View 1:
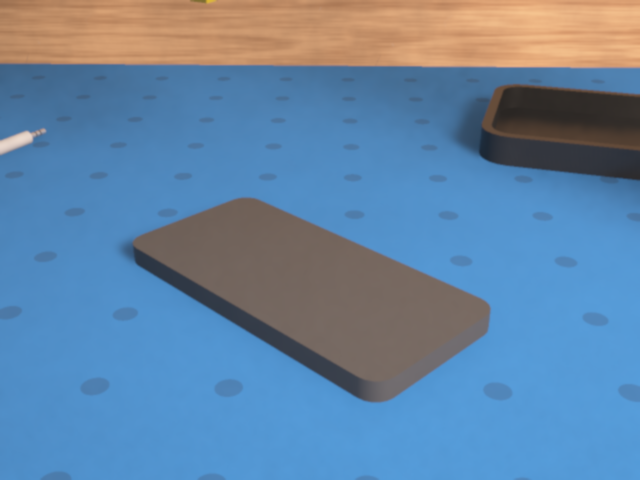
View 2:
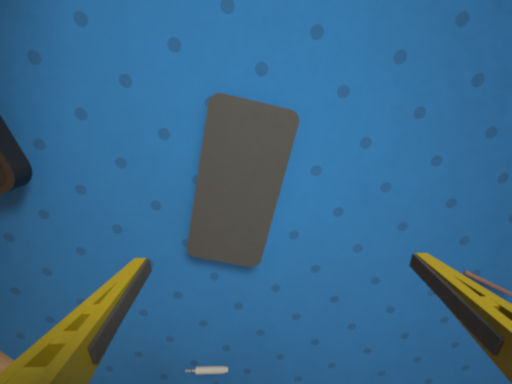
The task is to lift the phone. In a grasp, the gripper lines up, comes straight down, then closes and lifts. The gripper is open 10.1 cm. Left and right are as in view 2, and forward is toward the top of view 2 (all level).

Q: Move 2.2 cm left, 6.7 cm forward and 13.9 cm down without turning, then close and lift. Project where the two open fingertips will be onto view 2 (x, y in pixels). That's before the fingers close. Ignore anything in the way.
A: (176, 89) and (300, 87)

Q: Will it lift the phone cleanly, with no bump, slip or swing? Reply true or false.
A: false
